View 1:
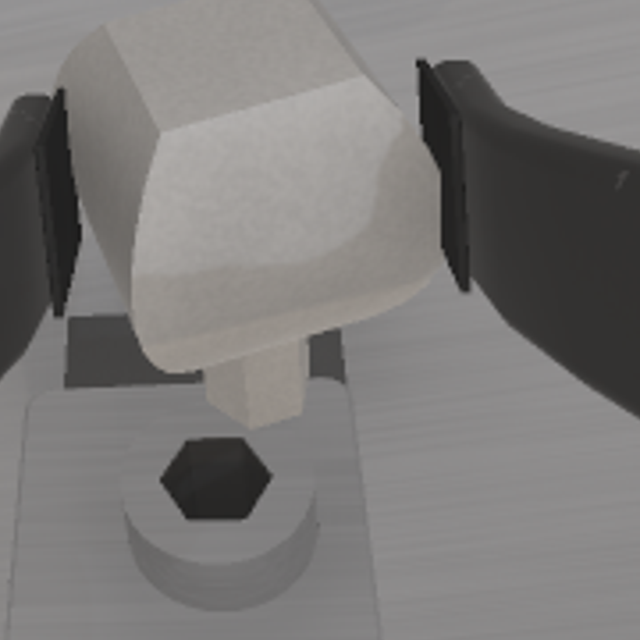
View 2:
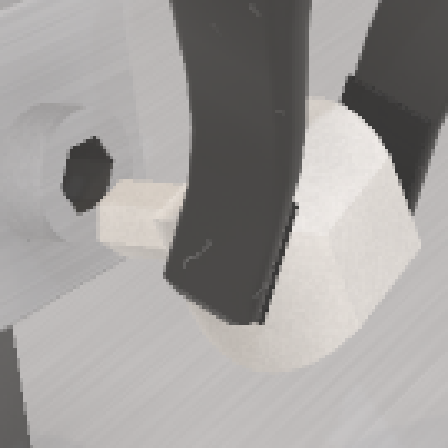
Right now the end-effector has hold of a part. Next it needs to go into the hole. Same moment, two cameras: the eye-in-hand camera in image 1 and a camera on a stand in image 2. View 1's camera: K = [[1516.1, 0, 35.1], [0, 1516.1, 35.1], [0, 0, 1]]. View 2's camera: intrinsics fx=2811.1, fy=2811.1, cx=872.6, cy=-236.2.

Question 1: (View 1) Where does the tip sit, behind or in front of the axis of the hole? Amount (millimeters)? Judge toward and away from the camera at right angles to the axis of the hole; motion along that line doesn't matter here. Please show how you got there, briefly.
View 1: tip at [258, 388], hole at [215, 478]
View 2: tip at [119, 217], hole at [87, 175]
Let g be the gap along the axis, d the offset away from view 1's camera, and s the offset to the right in view 1
s ≈ 5.7 mm
In view 1 it looks 8.9 mm out along the axis: 0.59 g + 0.81 d - 0.02 s = 8.9
In view 2 it looks 5.9 mm across the axis (down is positive): 0.9 d + 0.43 s = 5.9
Solving: g = 10.0 mm, d = 3.8 mm
=> Behind, 3.8 mm
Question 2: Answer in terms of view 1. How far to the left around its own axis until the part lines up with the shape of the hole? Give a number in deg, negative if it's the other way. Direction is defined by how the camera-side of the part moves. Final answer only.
18
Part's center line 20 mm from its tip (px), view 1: [247, 258]
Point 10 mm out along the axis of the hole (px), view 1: [208, 420]
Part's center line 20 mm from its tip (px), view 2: [225, 226]
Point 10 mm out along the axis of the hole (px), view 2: [138, 179]
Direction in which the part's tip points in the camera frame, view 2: [-0.91, -0.01, 0.42]
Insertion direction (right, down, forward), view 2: [-0.91, -0.01, 0.42]
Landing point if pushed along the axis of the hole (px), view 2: [67, 212]
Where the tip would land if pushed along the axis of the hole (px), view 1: [264, 445]
